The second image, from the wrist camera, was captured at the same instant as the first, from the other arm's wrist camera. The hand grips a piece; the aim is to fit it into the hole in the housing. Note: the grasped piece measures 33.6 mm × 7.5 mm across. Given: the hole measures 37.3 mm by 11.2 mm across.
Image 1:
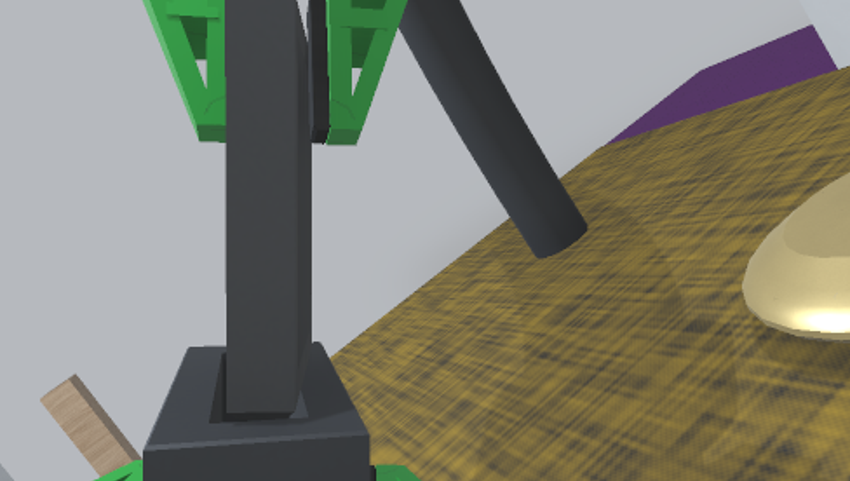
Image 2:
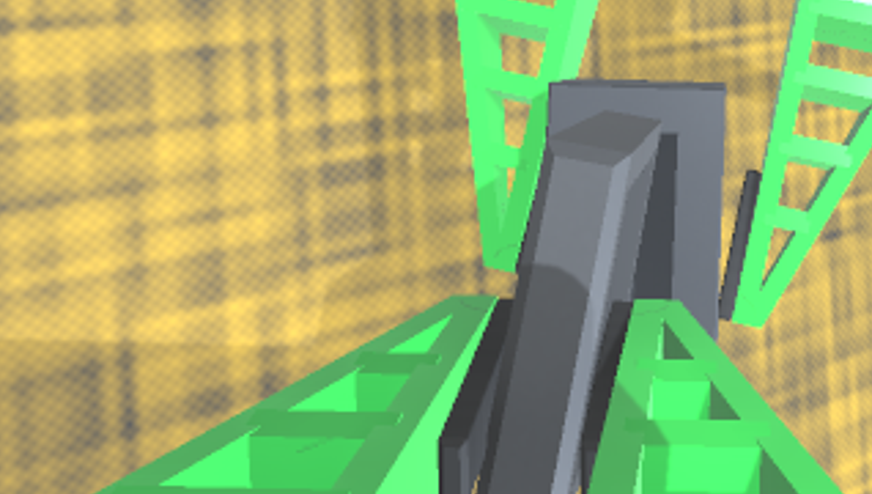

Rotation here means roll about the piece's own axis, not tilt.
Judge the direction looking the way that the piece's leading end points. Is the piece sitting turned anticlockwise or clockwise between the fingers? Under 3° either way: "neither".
Clockwise
